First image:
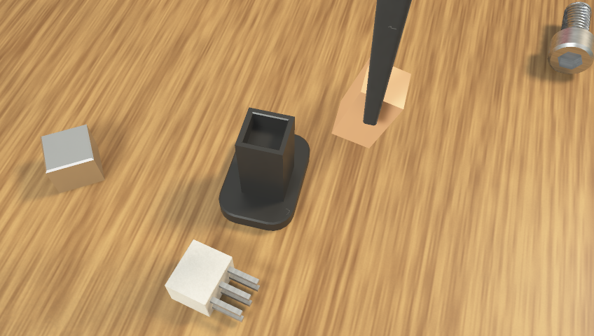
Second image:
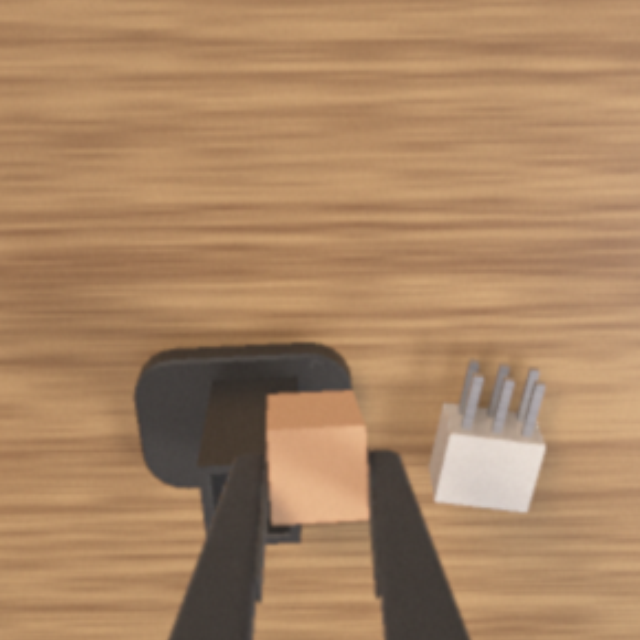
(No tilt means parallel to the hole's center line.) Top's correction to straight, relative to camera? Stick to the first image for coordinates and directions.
6.3° away from the camera.

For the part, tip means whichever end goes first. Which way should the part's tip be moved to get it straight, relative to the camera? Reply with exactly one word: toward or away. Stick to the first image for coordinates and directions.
toward

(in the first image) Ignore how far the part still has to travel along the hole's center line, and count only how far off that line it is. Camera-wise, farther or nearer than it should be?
Nearer

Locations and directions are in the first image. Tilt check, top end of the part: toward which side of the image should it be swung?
Left

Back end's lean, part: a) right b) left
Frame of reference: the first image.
a

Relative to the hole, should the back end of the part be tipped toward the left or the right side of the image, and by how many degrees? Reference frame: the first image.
Toward the left side, 15.5 degrees

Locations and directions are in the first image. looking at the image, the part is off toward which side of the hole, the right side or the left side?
the right side
